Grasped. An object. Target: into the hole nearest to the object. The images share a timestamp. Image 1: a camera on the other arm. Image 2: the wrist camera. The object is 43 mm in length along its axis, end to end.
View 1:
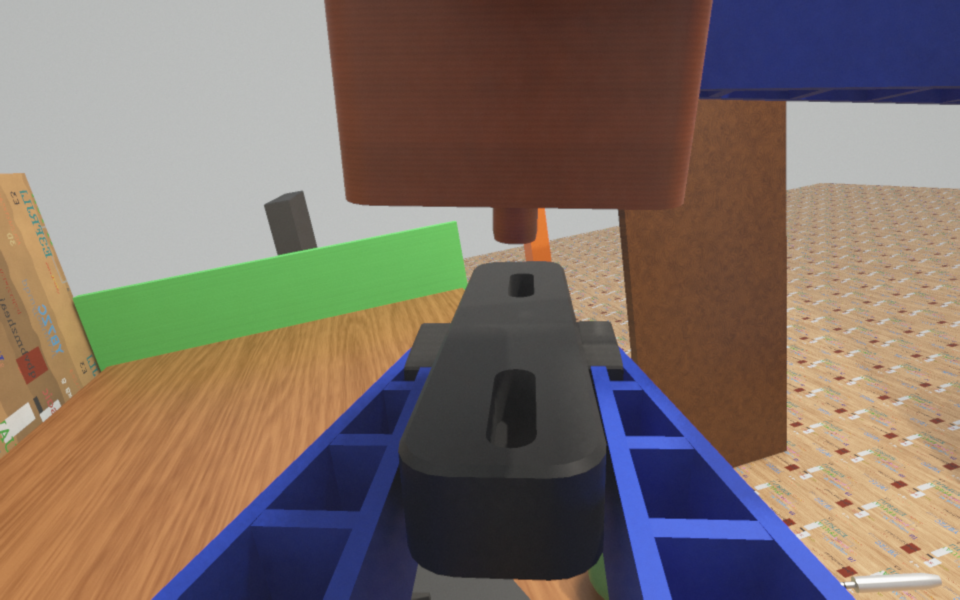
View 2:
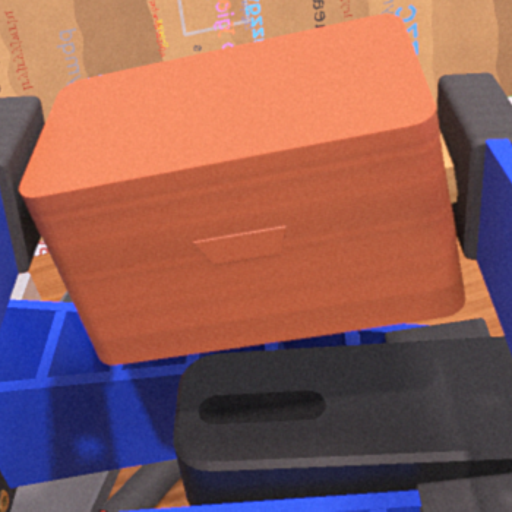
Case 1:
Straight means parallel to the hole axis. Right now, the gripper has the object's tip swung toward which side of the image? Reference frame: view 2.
Right
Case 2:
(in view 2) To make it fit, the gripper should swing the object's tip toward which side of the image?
Left
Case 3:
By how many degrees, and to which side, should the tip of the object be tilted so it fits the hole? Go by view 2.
7° to the left
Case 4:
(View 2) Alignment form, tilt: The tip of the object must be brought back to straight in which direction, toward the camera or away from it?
The tip must be brought back 2° toward the camera.
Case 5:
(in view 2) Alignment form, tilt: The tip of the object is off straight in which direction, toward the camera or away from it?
The tip is off straight by 2° away from the camera.
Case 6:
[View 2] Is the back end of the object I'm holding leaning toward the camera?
Yes.
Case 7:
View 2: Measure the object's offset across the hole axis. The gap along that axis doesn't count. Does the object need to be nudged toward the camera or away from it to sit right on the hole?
Away from it
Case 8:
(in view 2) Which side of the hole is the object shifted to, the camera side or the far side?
The camera side, 1.6 mm.
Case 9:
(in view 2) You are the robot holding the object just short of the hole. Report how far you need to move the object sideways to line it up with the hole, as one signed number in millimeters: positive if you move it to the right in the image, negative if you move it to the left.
-6.7 mm
